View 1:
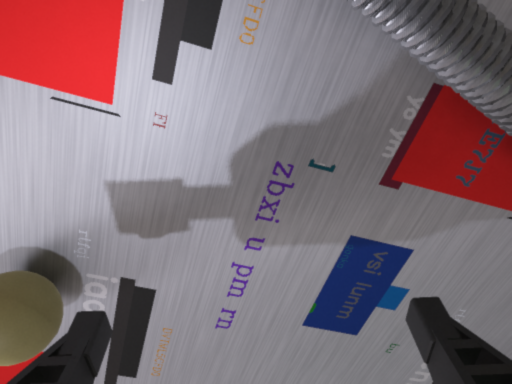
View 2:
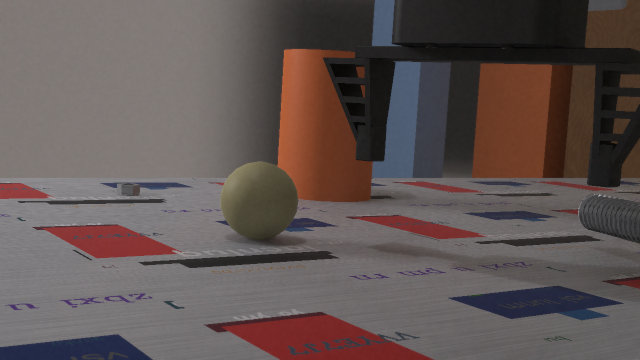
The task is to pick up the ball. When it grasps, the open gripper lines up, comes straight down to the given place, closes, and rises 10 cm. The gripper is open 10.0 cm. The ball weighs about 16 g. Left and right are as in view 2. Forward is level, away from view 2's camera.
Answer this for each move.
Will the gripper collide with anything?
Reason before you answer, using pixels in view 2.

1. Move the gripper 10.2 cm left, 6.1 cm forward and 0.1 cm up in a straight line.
Path of the gripper's tip: [475, 172] to [250, 148]
Height above the table: 4.2 cm to 4.3 cm
Nothing is in the way.
Answer: No.
